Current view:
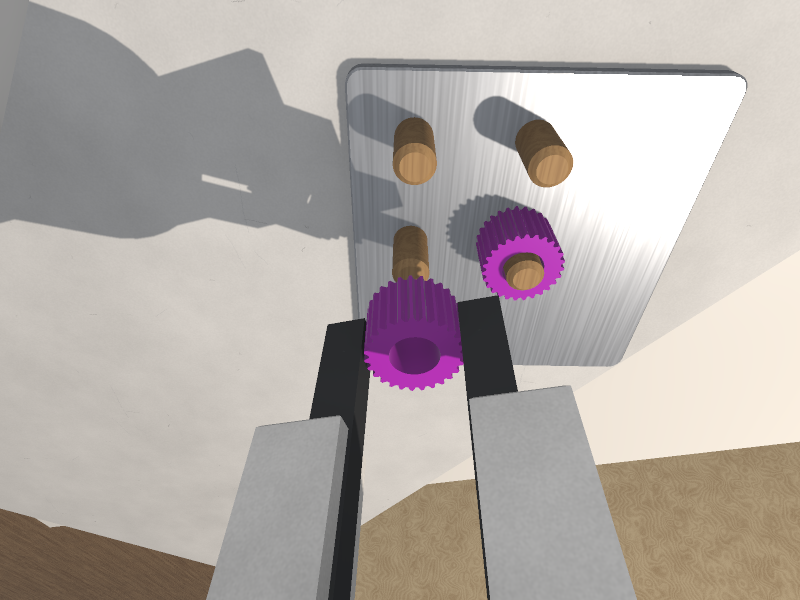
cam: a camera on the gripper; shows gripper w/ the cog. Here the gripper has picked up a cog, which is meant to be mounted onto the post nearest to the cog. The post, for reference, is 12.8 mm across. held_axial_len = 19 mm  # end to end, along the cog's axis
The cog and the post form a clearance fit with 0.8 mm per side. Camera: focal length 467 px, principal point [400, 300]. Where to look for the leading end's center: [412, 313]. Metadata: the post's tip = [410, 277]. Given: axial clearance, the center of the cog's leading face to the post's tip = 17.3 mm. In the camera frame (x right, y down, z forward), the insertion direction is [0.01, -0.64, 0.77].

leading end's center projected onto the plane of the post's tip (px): [412, 279]
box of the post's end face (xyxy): [397, 266, 423, 287]
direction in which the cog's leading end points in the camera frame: [0.00, -0.61, 0.79]
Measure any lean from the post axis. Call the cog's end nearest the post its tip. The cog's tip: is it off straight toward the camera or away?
Away, by 2°.
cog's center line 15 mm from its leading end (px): [414, 345]
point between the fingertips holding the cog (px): [413, 317]
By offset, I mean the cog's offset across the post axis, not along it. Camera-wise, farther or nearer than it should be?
Farther
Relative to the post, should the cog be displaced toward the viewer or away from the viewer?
Toward the viewer
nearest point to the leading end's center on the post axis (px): [411, 310]
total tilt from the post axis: 3°
